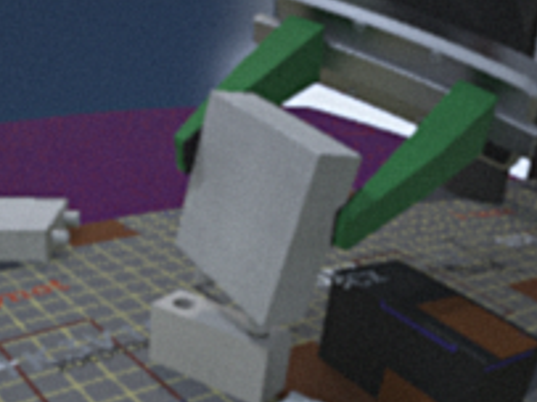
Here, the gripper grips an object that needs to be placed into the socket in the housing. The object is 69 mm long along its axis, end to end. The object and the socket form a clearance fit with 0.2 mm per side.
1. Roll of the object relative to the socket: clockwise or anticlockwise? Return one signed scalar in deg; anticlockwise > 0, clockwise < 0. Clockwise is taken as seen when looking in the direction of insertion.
-21.4
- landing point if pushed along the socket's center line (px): (227, 320)
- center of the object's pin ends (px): (229, 302)
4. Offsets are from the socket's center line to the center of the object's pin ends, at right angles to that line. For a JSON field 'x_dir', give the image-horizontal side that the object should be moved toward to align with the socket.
left
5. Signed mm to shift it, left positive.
2.6 mm
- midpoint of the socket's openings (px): (220, 316)
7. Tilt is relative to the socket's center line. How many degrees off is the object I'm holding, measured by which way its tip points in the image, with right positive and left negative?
-8.9°
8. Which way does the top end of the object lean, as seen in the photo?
Right
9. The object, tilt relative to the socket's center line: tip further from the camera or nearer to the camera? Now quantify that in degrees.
5.3° further
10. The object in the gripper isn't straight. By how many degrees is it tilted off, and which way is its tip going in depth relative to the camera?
5.3°, tip away from the camera
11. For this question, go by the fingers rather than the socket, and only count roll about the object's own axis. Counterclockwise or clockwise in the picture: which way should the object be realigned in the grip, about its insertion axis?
counterclockwise
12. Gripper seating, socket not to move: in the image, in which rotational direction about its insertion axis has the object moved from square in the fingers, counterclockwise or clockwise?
Clockwise
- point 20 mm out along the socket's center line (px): (225, 266)
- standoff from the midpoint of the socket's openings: 7.6 mm
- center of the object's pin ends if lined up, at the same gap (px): (222, 298)
